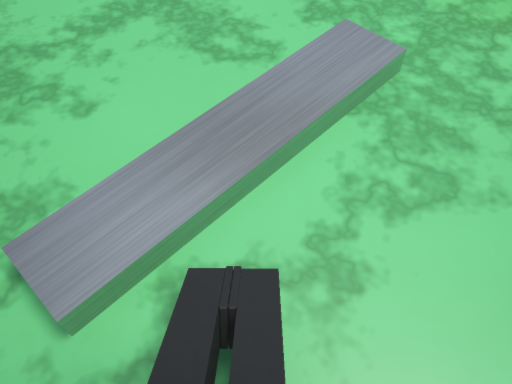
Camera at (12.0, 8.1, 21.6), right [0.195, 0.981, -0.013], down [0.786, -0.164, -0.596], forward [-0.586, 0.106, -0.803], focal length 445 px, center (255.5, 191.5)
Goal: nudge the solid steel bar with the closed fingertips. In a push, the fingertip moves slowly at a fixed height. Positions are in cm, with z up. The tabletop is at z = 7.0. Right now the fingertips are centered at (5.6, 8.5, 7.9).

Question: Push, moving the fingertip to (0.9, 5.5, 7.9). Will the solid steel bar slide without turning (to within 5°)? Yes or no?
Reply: No

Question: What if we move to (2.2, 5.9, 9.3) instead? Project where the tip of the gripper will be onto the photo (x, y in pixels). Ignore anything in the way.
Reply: (140, 191)

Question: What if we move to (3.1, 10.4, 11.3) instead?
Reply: (276, 151)
